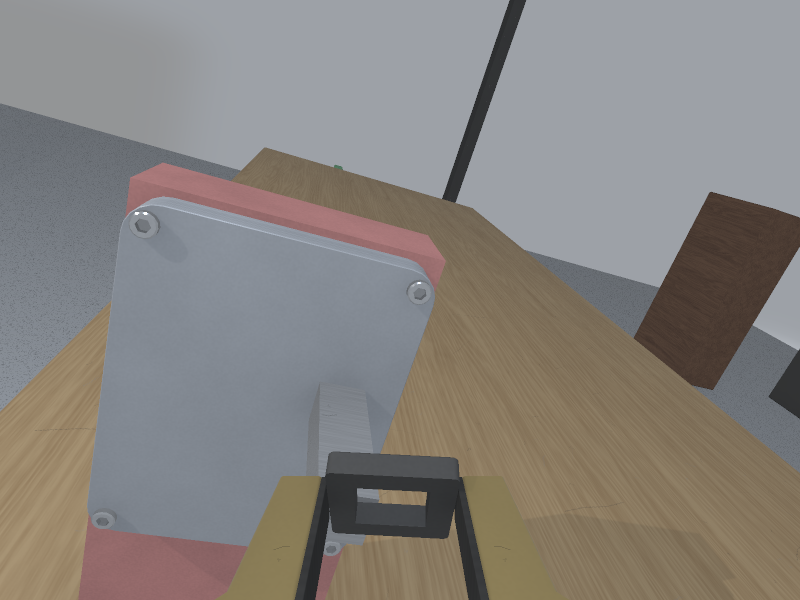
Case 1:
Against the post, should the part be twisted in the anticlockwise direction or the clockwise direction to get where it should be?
clockwise
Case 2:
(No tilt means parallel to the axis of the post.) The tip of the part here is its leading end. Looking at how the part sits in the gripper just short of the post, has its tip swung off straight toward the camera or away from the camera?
Its tip has swung 18.4° toward the camera.
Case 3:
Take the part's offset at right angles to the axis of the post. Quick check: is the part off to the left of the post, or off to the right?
It's off to the right.
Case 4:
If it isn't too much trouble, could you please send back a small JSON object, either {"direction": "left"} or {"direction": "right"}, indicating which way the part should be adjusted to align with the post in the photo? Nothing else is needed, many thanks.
{"direction": "left"}
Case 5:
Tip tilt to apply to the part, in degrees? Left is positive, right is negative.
+10.1°
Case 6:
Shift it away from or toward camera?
Away
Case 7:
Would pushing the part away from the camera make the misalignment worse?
No
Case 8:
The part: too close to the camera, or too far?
Too close
